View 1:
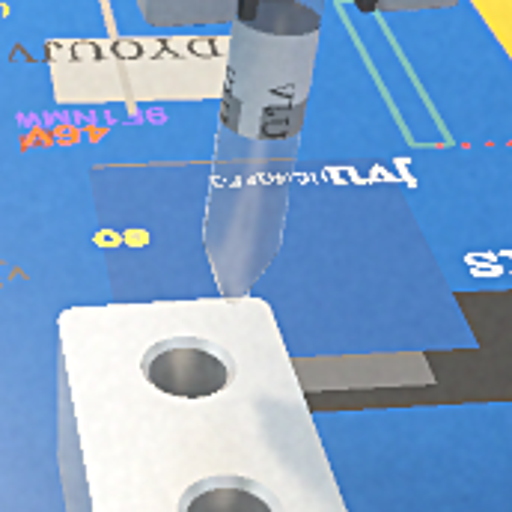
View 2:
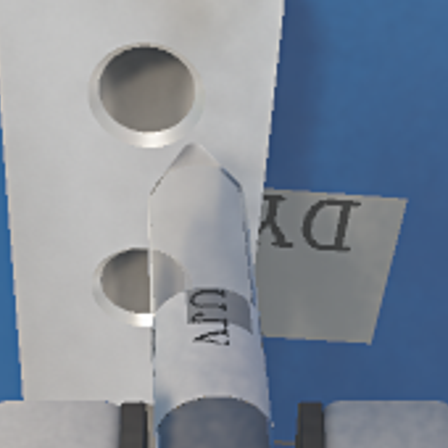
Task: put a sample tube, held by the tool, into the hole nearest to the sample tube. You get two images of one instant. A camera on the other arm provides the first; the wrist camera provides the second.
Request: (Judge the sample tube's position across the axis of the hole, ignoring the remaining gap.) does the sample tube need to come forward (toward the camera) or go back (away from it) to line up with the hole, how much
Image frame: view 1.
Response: forward, 2.2 mm
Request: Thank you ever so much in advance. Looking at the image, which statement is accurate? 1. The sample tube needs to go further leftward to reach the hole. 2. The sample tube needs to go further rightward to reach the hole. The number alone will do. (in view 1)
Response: 1
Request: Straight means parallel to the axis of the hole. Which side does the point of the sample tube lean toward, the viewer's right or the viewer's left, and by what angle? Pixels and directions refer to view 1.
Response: The viewer's left, 3°
